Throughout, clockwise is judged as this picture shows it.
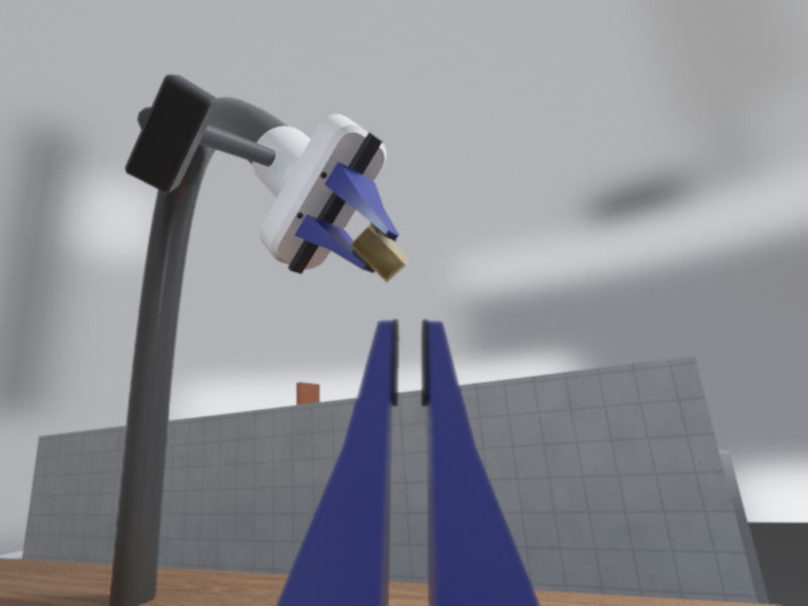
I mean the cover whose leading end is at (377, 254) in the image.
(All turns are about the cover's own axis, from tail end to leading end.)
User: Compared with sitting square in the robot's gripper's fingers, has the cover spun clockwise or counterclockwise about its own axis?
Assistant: clockwise
